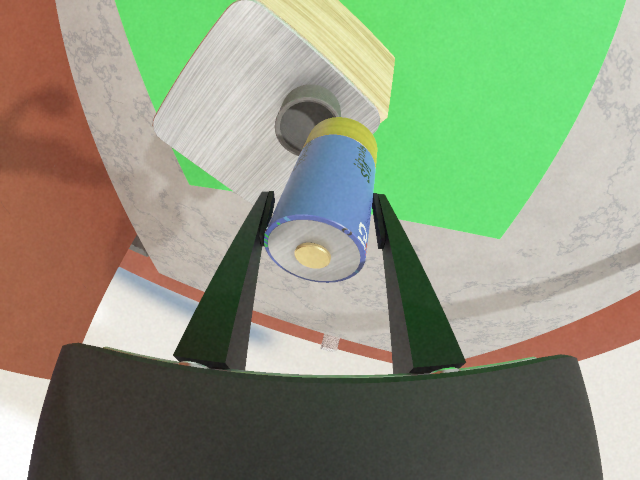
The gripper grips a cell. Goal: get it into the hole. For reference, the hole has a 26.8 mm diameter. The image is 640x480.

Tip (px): (342, 148)
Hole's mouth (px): (307, 129)
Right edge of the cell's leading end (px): (376, 154)
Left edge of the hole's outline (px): (279, 127)
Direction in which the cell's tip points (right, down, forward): [0.20, -0.72, 0.66]
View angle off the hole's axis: 24°
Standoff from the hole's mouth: 32.0 mm
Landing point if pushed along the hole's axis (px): (340, 116)

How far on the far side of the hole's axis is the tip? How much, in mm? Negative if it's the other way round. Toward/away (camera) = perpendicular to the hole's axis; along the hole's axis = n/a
-7.3

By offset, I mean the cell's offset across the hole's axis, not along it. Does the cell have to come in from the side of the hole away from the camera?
No

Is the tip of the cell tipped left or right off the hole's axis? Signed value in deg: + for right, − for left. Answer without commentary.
9

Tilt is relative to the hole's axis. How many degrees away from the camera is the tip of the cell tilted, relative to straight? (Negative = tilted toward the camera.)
-5°

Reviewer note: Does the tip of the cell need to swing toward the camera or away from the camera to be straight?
The tip needs to swing 5° away from the camera.
